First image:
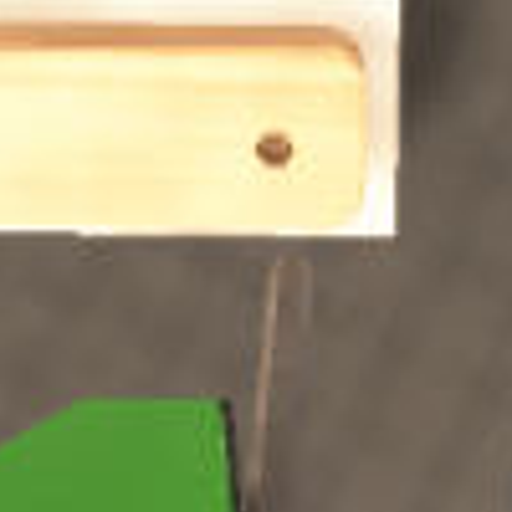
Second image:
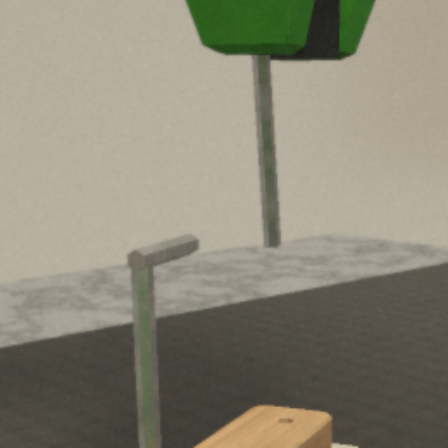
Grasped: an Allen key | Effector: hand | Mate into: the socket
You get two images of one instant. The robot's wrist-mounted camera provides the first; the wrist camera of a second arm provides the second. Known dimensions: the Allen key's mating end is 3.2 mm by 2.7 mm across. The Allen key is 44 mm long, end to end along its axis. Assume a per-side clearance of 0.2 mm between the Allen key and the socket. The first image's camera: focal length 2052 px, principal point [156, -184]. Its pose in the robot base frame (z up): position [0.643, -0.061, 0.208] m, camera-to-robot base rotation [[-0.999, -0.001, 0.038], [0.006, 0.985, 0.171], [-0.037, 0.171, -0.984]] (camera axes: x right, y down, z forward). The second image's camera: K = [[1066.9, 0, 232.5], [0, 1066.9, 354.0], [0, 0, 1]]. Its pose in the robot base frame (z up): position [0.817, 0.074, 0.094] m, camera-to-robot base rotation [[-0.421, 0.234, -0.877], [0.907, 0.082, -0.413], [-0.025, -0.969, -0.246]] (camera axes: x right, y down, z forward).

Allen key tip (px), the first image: [292, 272]
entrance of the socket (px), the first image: [275, 150]
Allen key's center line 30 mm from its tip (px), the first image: [277, 456]
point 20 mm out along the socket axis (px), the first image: [280, 233]
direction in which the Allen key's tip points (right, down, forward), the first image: [0.09, -0.15, 0.98]
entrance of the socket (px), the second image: [284, 420]
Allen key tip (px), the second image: [272, 246]
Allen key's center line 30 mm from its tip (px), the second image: [262, 77]
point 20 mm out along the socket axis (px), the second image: [283, 316]
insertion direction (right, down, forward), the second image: [0.02, 0.97, 0.25]
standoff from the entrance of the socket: 33.0 mm
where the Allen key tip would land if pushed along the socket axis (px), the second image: [275, 418]
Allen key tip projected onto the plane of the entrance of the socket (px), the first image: [281, 127]
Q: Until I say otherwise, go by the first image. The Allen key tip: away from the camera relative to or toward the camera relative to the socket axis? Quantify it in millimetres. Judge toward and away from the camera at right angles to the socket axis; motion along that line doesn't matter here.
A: toward, 2.0 mm
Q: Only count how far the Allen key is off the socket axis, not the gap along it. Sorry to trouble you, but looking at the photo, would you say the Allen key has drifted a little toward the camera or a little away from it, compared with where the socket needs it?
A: toward
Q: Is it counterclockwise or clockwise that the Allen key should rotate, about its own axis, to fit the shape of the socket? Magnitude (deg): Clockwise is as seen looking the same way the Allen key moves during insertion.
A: Can't tell exactly from this view: somewhere between 20.0° clockwise and 14.0° counterclockwise. A closer look or another angle would help.
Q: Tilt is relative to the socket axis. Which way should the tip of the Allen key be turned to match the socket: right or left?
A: Left
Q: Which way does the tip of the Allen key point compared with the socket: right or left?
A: Right
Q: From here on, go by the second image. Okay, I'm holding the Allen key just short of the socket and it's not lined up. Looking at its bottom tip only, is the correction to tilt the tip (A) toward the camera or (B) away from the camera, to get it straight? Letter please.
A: A
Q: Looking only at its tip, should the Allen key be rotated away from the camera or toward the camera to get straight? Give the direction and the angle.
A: Toward the camera, 2.4°
